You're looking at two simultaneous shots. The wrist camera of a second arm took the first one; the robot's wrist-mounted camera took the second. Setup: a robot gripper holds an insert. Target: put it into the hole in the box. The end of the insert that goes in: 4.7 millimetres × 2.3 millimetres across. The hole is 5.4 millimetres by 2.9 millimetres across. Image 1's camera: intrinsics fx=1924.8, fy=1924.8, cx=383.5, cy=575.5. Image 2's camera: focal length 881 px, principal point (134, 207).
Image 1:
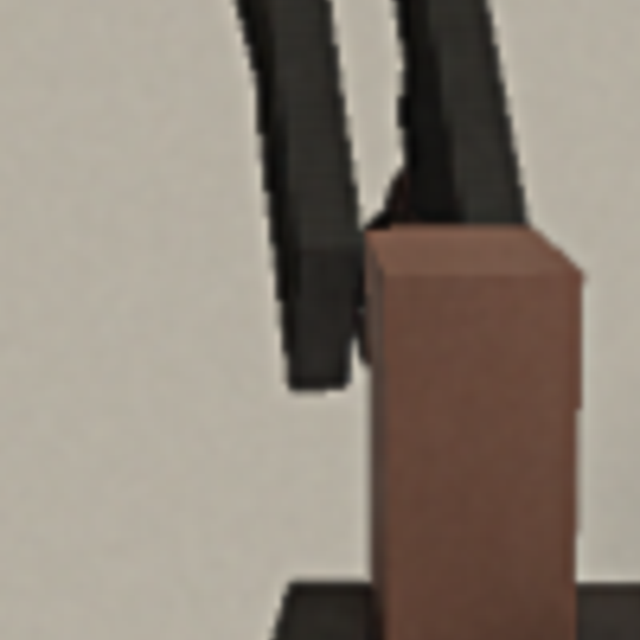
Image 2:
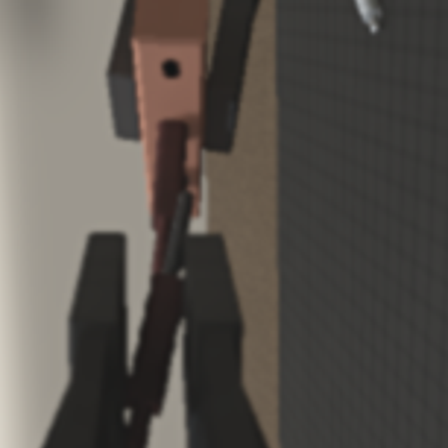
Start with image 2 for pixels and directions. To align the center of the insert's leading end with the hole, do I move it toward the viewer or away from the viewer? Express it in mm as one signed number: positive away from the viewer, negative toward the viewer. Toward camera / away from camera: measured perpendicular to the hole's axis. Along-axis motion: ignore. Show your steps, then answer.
Image 2: tip at (187, 198), hole at (171, 69)
Image 1: tip at (371, 340), hole at (446, 334)
Let g be the gap along the axis, d the offset away from image 2's camera, and s the offset to the right in image 2
s ≈ 3.9 mm
In image 2 it looks 18.6 mm out along the axis: 0.82 g + 0.57 d - 0.01 s = 18.6
In image 1 it looks 2.1 mm out along the axis: 0.21 g - 0.89 d + 0.4 s = 2.1
Solving: g = 19.9 mm, d = 4.1 mm
Answer: -4.1
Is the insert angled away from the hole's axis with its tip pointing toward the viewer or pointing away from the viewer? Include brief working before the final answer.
If it were straight, the insert would be seen about 64° from end-on
It's seen about 60° from end-on
Its rear end leans 64 - 60 = 4° toward the viewer, so its tip points away from the viewer
Answer: Away
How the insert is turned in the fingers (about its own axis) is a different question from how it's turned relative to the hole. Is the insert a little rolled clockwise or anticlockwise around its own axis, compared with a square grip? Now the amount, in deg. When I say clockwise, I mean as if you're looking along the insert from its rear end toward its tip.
Clockwise, 1°
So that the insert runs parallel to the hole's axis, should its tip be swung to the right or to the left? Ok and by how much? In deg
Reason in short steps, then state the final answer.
Tip at (187, 198)
30 mm back along its center line: (146, 392)
If it were straight, that would be at (174, 399)
The difference has a component of 29.3 px to the left
At about 7.57 px/mm, that's 29.3 / 7.57 = 3.9 mm
Its rear end leans asin(3.9 / 30) = 7° that way, so its tip points to the right
Answer: Left, 7°
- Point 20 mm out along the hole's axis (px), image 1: (420, 283)
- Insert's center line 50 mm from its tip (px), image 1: (406, 212)
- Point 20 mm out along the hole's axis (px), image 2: (162, 184)
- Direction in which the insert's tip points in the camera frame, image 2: [0.21, -0.86, 0.47]
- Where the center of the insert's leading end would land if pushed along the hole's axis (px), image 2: (195, 85)
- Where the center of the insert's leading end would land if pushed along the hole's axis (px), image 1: (389, 398)
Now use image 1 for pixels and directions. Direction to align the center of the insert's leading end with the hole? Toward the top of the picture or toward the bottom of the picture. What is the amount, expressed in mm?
Up, 4.2 mm
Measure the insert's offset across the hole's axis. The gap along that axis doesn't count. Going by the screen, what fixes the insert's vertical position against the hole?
Bring it higher
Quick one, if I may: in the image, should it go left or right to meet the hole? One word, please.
right
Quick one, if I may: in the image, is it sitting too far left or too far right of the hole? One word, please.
left
